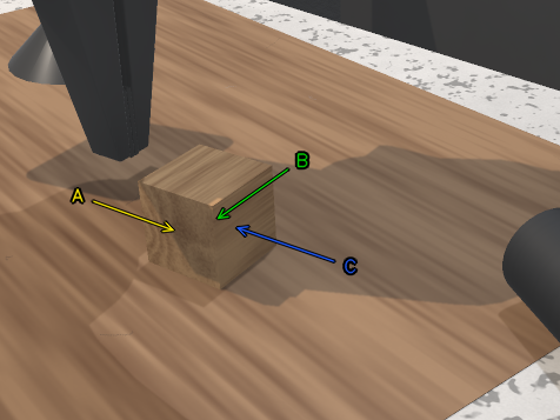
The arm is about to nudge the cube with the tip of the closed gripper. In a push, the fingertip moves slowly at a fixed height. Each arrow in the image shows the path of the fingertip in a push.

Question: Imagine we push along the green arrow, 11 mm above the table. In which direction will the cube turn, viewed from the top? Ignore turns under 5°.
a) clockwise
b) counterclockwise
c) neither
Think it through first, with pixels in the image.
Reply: The push goes from (287, 169) to (218, 218).
In the image, it goes mostly left.
The center of mass is at (209, 214). Projected to the push's height, it's at (210, 223).
The push's line passes through the center of mass.
Pushing left, through the center of mass, slides it with almost no turn.
Answer: c
